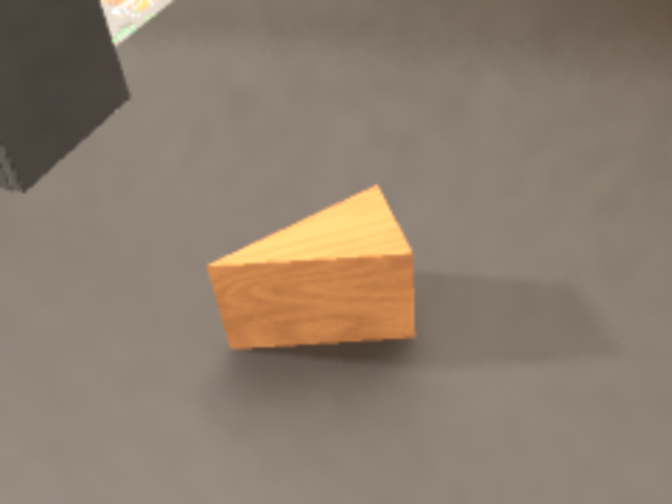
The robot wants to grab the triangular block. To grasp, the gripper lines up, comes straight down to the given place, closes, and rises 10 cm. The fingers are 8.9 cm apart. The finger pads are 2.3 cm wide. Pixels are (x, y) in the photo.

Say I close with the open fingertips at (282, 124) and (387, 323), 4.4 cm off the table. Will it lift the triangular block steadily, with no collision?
No.
